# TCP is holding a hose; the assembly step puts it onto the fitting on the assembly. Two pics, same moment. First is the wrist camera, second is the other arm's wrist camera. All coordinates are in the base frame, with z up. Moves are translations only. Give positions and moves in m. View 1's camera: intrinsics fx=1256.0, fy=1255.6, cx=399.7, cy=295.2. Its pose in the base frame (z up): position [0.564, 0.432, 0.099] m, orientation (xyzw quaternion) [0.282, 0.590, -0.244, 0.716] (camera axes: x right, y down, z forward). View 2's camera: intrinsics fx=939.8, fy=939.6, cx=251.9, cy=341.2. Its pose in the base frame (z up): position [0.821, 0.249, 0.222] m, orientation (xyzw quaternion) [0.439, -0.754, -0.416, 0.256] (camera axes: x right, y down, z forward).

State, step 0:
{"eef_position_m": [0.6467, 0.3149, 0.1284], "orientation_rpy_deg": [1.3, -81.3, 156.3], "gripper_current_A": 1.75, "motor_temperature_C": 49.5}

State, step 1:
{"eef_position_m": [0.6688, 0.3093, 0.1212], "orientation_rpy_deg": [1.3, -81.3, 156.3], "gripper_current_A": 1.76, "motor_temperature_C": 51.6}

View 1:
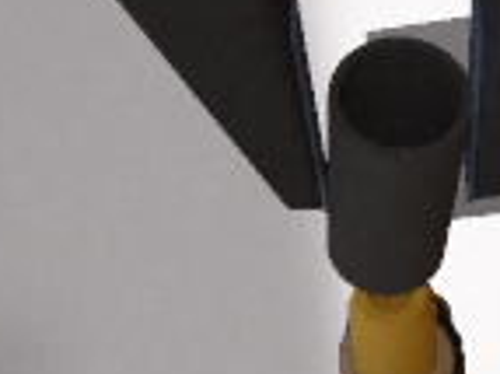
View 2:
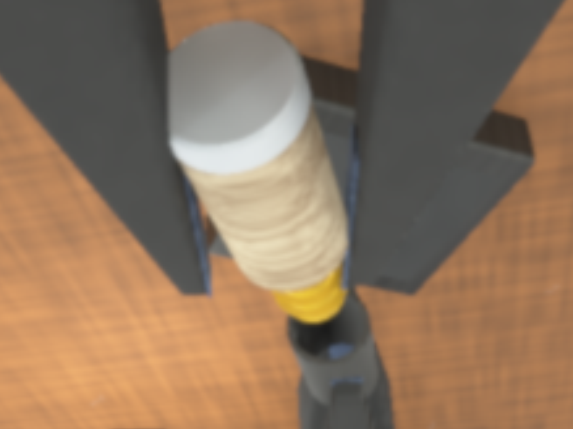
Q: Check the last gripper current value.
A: 1.76 A
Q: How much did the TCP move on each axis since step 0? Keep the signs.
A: [0.0221, -0.0056, -0.0072]
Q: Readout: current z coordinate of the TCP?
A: 0.1212
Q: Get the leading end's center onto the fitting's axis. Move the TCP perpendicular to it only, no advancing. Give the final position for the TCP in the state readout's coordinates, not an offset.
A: [0.6688, 0.3092, 0.1212]
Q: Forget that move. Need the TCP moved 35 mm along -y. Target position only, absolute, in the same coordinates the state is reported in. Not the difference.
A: [0.6688, 0.2743, 0.1212]
